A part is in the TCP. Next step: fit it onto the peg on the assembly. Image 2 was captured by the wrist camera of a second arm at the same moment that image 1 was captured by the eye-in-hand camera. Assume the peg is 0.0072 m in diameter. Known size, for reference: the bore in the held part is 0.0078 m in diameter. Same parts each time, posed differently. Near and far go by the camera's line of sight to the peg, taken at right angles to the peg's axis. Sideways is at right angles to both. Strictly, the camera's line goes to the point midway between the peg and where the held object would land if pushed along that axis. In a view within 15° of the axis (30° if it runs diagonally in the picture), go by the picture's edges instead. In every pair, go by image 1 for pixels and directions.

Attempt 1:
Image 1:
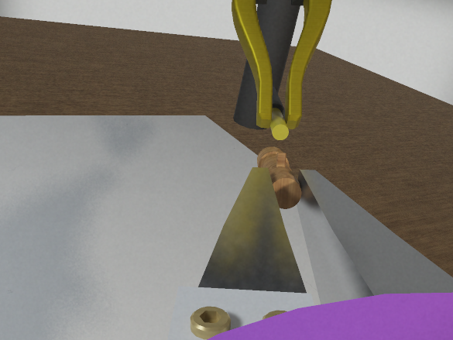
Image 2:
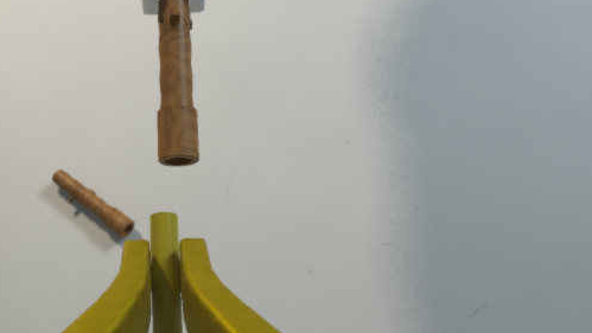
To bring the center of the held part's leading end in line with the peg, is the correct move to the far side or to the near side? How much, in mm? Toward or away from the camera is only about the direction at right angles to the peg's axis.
5 mm to the near side

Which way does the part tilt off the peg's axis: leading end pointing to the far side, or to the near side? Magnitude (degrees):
8 degrees to the far side
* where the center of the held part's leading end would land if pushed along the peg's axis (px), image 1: (268,147)
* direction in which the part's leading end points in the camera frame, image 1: [0.05, -0.20, 0.98]

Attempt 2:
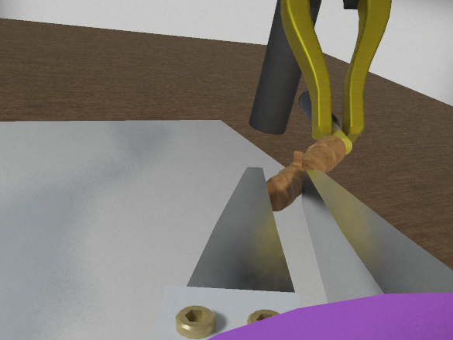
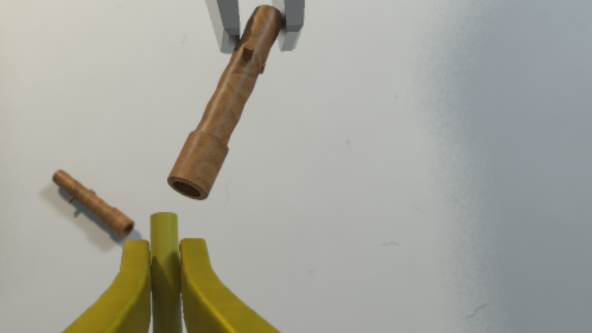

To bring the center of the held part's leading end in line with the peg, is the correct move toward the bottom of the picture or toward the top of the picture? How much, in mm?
1 mm down

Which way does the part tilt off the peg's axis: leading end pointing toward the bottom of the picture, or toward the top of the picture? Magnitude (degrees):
1 degree down
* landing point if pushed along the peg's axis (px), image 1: (328,144)
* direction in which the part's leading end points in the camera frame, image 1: [0.49, -0.29, 0.83]

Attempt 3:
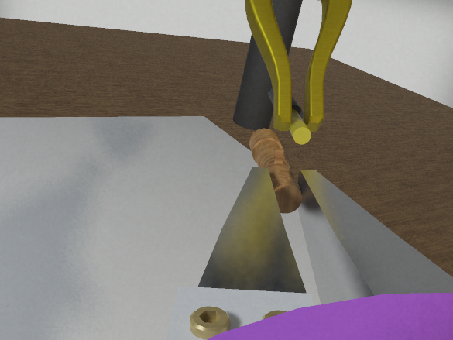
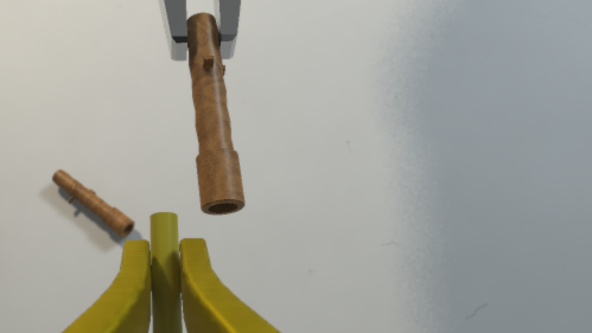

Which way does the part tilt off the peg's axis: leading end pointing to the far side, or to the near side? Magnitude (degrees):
1 degree to the near side
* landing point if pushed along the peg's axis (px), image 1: (263,140)
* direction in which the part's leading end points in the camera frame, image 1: [-0.01, -0.35, 0.94]

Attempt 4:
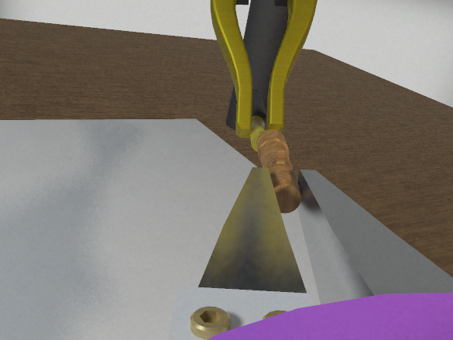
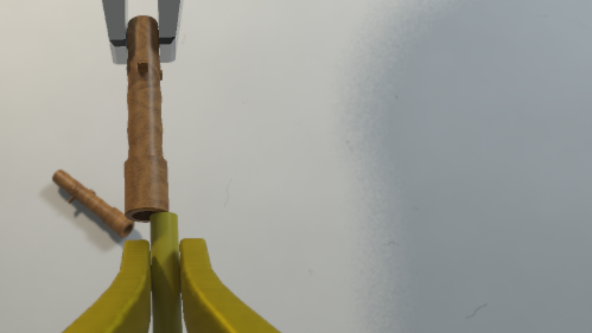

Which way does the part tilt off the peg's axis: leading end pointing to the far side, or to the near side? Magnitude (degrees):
0 degrees
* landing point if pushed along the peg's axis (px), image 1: (270,142)
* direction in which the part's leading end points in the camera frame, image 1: [0.05, -0.34, 0.94]

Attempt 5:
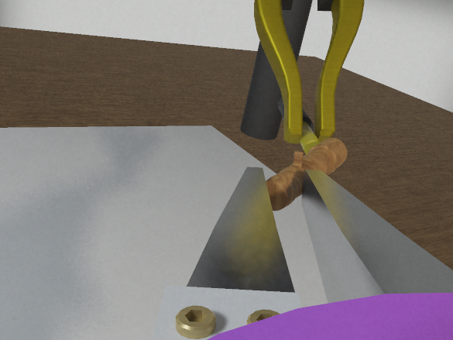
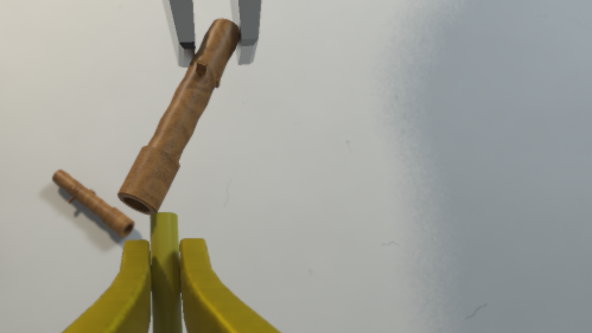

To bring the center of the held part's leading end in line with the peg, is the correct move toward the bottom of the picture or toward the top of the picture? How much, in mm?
0 mm

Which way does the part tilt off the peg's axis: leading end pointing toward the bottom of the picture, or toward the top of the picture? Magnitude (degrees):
1 degree down
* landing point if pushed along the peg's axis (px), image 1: (330,149)
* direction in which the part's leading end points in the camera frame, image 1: [0.50, -0.26, 0.83]
